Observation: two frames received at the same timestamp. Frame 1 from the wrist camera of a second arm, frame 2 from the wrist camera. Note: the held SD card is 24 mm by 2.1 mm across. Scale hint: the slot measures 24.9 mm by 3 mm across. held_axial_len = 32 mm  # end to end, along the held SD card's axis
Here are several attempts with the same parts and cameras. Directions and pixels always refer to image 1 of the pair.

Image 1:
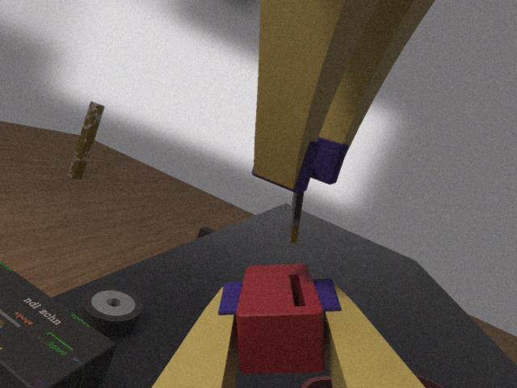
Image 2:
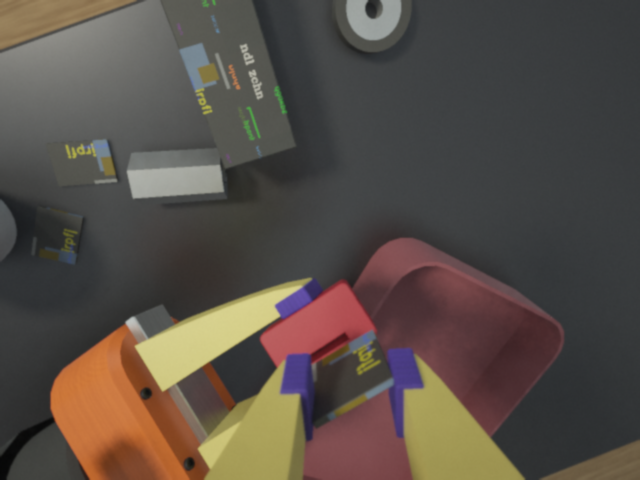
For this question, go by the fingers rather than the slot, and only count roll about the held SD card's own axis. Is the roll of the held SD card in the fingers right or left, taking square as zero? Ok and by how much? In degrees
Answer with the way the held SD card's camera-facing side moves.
27° right

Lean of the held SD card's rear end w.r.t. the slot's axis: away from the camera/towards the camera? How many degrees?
1° towards
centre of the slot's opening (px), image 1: (296, 287)

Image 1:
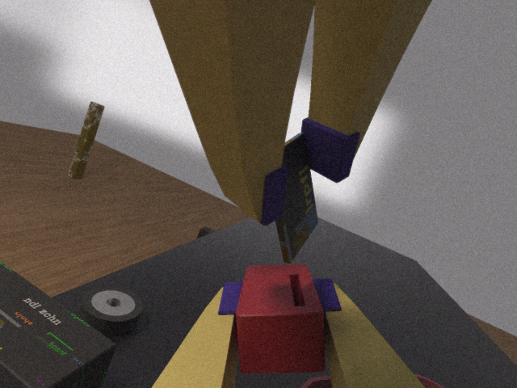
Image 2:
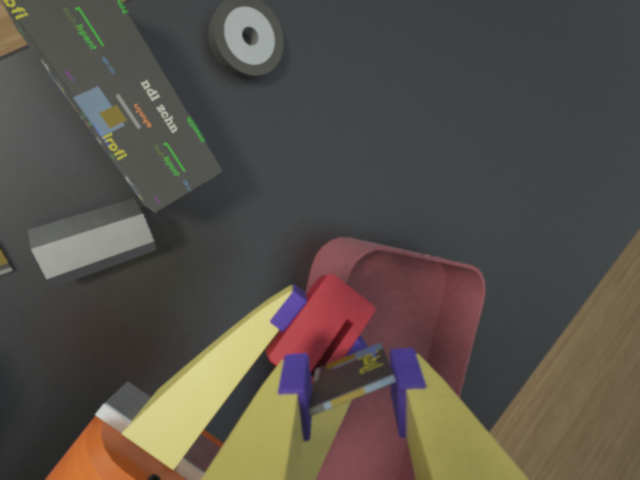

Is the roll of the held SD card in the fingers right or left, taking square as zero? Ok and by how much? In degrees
20° right

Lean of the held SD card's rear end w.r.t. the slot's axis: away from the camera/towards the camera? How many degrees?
16° towards
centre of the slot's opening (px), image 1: (296, 287)

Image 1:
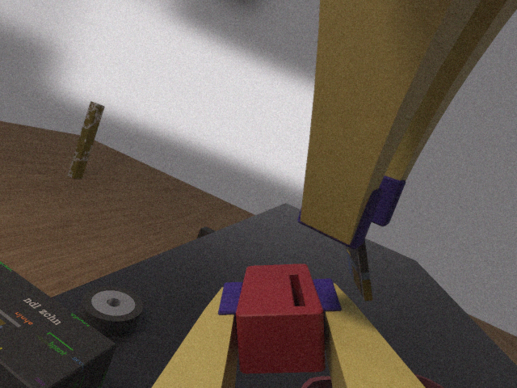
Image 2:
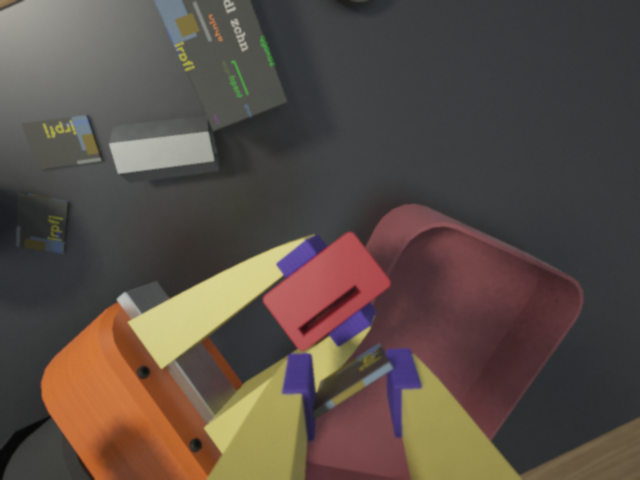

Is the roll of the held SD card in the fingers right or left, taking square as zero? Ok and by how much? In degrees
29° right

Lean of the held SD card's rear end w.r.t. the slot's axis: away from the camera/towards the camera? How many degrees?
2° away
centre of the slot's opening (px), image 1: (296, 287)

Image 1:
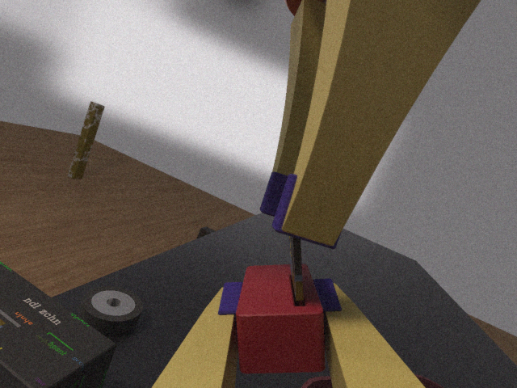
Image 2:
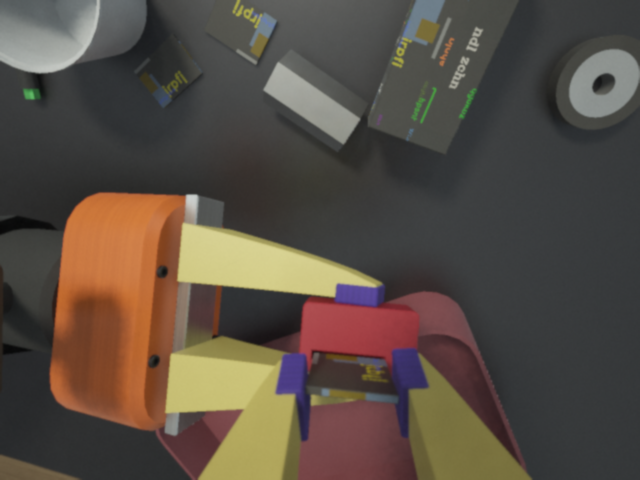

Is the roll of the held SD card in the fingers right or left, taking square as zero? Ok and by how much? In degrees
8° left

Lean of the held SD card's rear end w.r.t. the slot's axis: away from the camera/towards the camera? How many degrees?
0°
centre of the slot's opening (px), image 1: (296, 287)

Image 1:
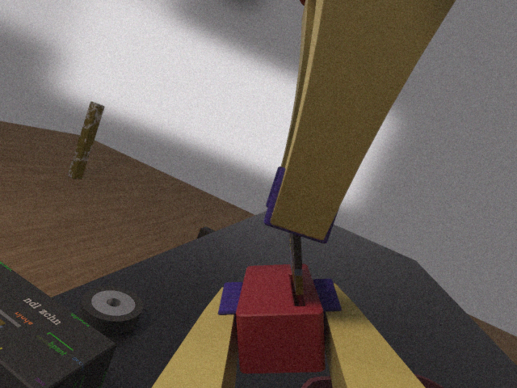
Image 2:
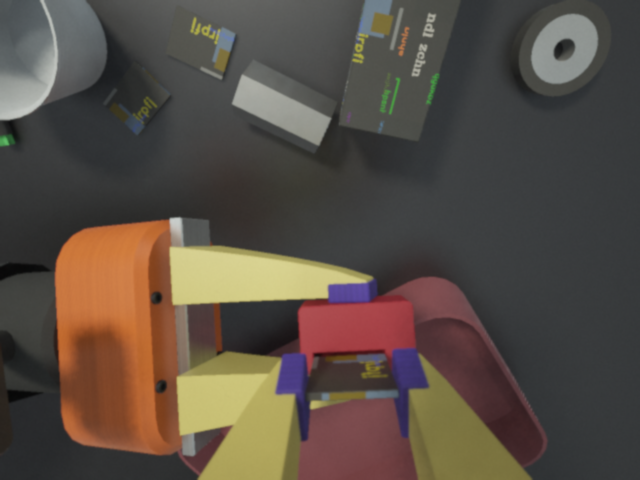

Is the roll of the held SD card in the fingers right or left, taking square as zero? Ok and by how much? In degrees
0°

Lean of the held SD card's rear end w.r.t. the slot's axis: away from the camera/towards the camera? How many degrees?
0°
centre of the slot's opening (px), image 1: (296, 287)

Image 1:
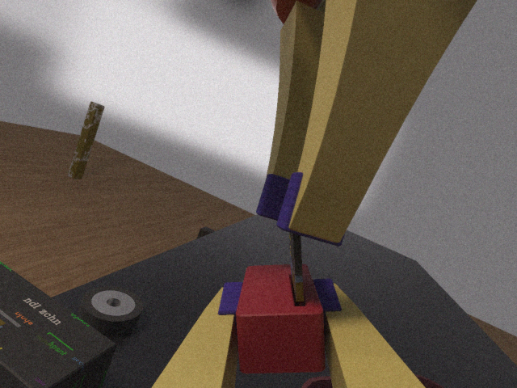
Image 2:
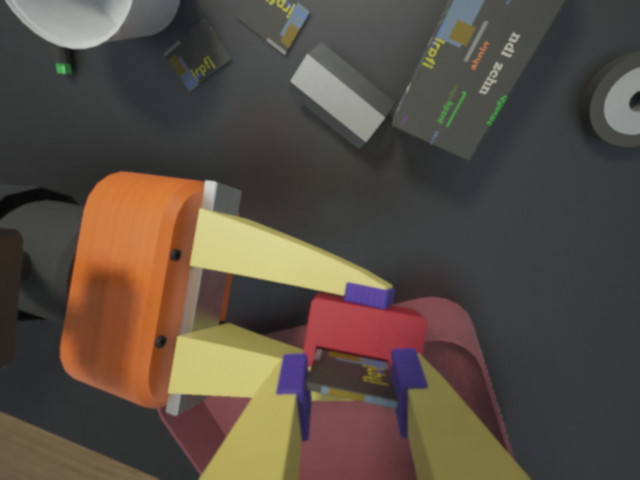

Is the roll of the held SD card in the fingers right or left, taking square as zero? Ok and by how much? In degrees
13° left

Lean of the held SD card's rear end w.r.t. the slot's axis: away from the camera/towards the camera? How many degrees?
0°
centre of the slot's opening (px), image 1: (296, 287)
